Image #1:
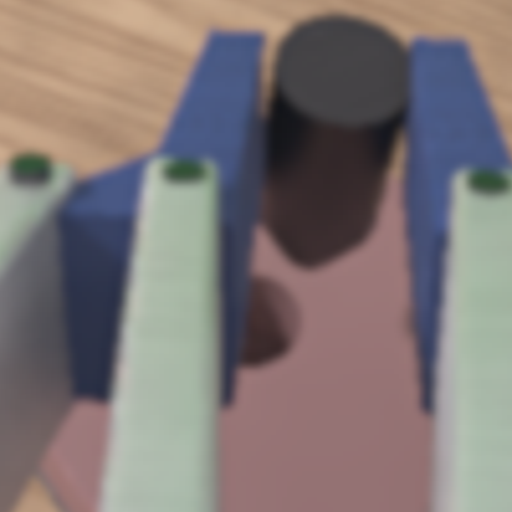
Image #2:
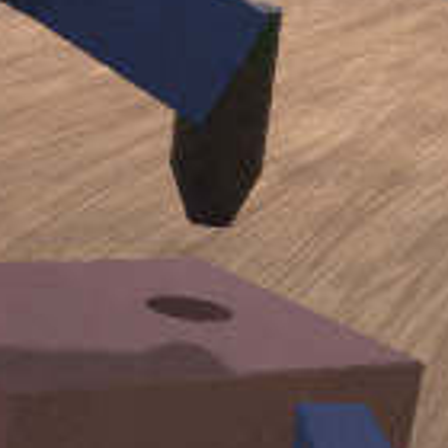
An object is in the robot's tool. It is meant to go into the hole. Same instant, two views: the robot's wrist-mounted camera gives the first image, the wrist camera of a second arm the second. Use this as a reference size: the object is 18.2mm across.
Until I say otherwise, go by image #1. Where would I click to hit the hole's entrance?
(246, 319)
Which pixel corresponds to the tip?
(308, 245)
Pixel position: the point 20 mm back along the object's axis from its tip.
(324, 168)
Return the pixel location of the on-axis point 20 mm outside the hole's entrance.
(248, 251)
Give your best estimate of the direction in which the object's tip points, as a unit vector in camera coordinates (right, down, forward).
[-0.14, 0.66, 0.74]
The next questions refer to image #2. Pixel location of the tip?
(209, 221)
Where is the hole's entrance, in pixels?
(189, 308)
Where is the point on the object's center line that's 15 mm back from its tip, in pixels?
(218, 145)
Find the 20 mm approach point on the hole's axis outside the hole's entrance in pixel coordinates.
(204, 214)
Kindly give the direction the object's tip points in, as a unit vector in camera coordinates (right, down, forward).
[-0.09, 0.92, 0.37]
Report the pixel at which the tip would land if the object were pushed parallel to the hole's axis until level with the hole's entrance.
(194, 321)
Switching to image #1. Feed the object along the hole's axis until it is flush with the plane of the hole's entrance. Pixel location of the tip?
(301, 315)
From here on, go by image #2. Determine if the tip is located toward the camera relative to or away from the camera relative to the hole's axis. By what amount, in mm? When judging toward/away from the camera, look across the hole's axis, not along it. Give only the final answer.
9 mm toward
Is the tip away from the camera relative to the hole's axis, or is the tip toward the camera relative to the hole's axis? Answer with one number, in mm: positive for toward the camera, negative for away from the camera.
9
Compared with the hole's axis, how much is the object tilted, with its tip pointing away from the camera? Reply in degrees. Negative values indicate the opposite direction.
3
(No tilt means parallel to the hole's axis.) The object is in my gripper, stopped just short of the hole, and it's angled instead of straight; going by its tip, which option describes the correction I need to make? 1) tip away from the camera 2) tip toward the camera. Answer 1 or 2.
2
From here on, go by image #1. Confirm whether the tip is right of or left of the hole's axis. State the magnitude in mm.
9 mm right
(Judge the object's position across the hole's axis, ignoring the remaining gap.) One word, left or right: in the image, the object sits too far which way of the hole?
right
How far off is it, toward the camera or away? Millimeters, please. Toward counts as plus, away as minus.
-2 mm
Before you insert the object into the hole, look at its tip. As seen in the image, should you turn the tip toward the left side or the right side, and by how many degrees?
The right side, 3 degrees
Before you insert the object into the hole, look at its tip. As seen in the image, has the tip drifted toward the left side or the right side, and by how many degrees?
The left side, 3 degrees
